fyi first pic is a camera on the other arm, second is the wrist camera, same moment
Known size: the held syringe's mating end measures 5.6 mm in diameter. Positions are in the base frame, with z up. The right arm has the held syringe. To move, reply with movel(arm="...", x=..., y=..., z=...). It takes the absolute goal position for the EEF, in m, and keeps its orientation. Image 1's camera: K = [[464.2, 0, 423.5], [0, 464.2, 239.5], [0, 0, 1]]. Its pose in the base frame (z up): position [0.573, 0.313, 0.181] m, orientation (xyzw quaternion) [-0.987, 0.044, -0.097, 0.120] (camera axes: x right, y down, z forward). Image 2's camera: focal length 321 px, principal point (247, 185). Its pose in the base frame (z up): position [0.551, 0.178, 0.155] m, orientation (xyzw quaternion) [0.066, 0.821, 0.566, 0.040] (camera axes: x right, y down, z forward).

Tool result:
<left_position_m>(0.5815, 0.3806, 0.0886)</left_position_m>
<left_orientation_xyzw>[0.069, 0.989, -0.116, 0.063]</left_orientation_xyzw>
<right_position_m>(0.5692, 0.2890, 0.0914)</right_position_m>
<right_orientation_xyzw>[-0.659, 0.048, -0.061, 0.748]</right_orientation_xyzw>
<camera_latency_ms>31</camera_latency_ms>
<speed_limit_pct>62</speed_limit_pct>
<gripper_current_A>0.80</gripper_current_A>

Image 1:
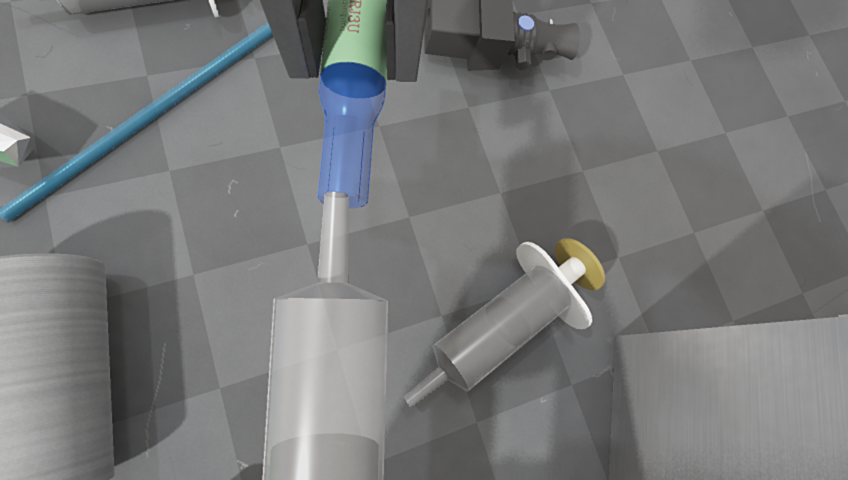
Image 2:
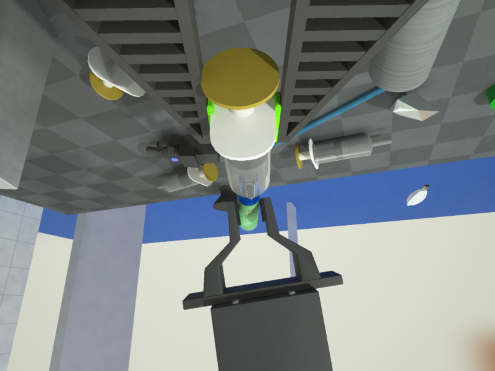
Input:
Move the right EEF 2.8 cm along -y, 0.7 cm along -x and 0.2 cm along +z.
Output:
movel(arm="right", x=0.5622, y=0.2610, z=0.0934)

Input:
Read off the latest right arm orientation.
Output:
[-0.659, 0.048, -0.061, 0.748]

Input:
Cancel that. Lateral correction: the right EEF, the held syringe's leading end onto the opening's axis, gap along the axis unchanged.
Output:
movel(arm="right", x=0.5703, y=0.2892, z=0.0792)
